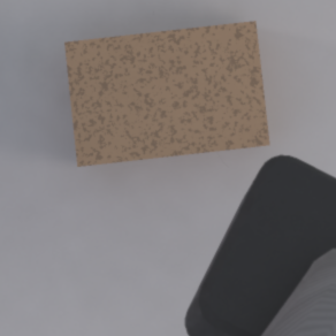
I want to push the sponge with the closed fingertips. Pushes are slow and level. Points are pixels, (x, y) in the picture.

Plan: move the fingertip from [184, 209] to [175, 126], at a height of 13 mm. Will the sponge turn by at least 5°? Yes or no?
No
